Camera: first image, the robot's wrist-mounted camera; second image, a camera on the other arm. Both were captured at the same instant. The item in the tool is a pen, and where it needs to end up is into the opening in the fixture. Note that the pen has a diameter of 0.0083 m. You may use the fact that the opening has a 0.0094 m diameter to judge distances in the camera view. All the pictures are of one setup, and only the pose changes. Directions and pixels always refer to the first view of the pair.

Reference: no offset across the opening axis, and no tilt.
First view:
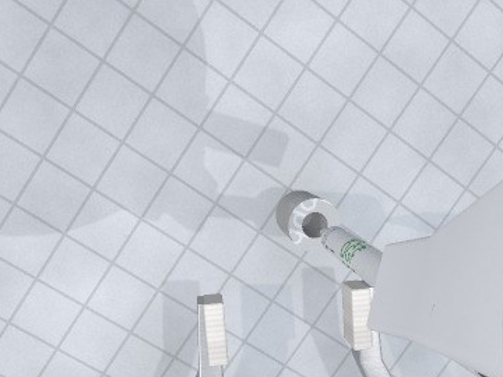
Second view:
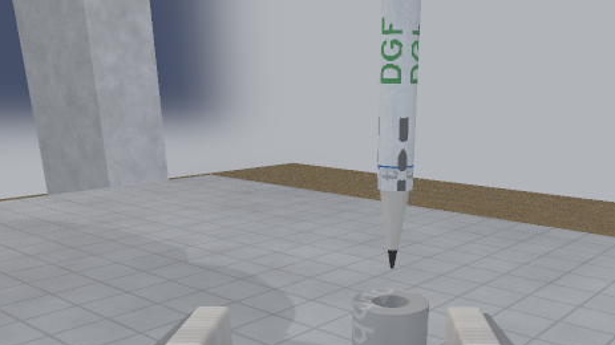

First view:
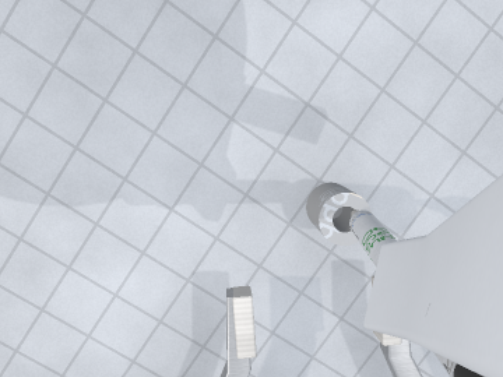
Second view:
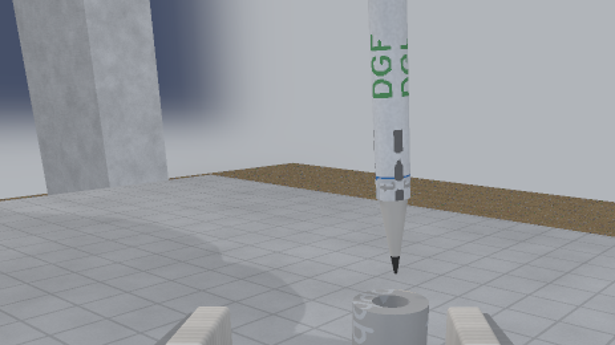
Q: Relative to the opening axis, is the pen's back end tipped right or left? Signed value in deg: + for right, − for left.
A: -4
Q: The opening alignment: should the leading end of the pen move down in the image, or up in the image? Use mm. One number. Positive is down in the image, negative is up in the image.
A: 4.3

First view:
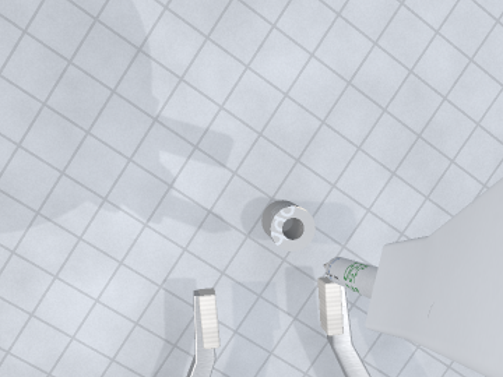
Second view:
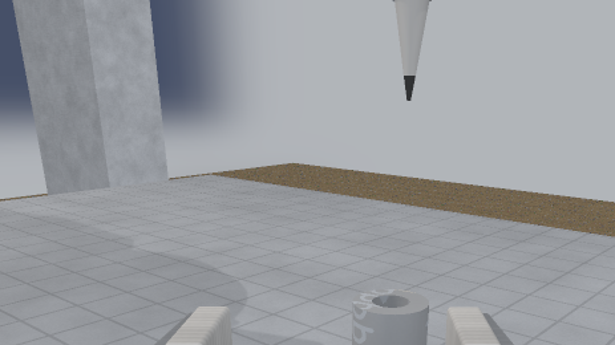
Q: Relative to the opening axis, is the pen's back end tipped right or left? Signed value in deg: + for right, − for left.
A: -1
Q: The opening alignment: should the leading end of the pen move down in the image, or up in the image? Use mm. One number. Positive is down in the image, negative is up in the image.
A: -6.3

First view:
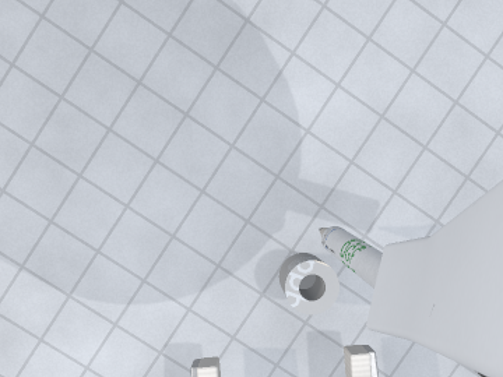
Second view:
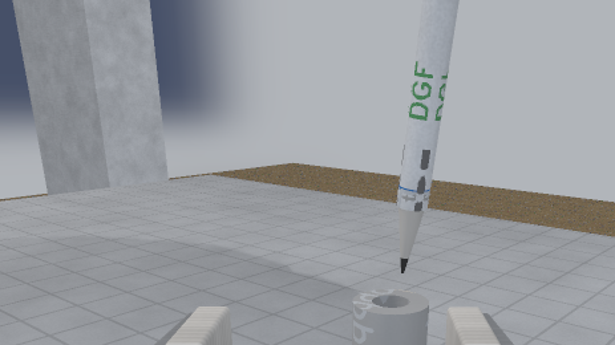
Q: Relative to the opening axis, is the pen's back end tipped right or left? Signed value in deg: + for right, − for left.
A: 5
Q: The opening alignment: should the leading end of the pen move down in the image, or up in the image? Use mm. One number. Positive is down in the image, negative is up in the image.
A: 20.5

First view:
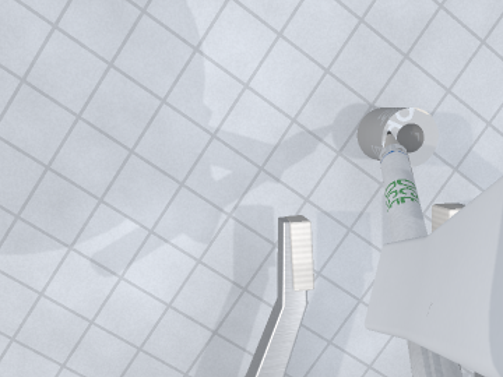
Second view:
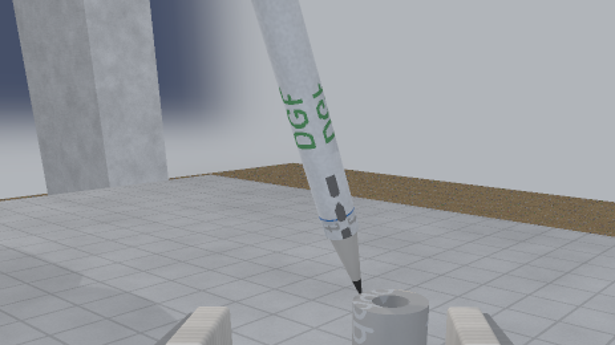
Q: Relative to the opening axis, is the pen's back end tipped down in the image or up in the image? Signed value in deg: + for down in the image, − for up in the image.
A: 22
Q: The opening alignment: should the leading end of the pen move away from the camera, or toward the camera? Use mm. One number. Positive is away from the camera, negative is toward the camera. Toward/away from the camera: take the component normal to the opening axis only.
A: 8.0
